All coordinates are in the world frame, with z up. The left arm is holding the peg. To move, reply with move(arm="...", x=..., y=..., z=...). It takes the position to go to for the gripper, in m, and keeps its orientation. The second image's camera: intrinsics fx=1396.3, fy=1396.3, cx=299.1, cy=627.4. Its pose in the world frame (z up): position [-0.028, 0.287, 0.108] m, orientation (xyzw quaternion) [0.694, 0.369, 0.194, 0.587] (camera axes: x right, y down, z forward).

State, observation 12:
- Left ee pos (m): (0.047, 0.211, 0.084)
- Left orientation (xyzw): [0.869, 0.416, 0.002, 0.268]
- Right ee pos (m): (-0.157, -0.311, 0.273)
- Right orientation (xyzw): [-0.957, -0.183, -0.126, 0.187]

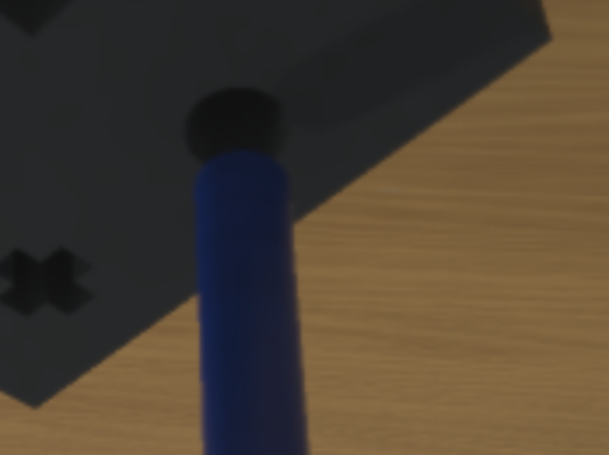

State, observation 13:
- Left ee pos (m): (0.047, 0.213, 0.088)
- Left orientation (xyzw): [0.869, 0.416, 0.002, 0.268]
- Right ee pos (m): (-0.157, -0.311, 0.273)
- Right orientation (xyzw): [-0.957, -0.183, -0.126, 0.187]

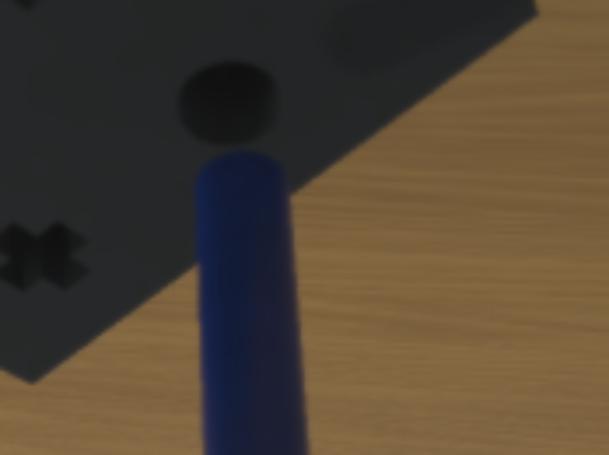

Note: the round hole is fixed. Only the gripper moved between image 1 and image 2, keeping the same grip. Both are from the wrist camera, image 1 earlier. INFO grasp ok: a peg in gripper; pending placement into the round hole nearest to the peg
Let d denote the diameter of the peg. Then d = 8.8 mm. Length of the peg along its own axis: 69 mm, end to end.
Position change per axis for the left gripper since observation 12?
(0.000, 0.002, 0.004)
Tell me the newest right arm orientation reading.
[-0.957, -0.183, -0.126, 0.187]
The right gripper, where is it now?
(-0.157, -0.311, 0.273)
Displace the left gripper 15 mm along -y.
move(arm="left", x=0.047, y=0.198, z=0.088)
